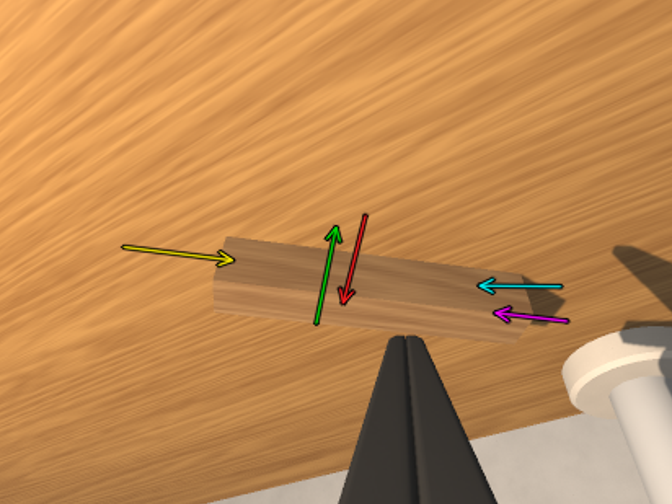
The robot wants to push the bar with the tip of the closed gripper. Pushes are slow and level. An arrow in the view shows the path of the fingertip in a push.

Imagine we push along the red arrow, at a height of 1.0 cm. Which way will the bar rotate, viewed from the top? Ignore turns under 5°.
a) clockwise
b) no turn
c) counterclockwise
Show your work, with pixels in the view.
The push goes from (365, 215) to (343, 302).
In the view, it goes mostly down.
The center of mass is at (375, 292). Projected to the push's height, it's at (374, 285).
The push's line passes left of the center of mass.
Pushing down, left of the center of mass, turns it counterclockwise.
Answer: c
